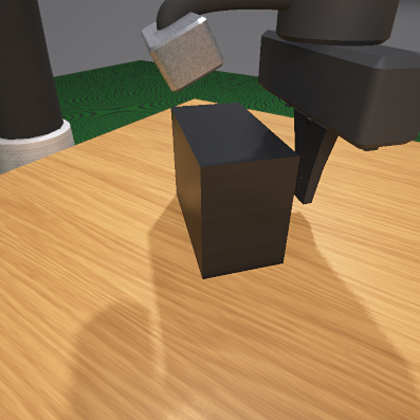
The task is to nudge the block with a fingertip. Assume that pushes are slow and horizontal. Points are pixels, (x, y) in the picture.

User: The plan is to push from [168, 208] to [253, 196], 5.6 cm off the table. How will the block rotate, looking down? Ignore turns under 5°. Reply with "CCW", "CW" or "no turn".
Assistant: CCW
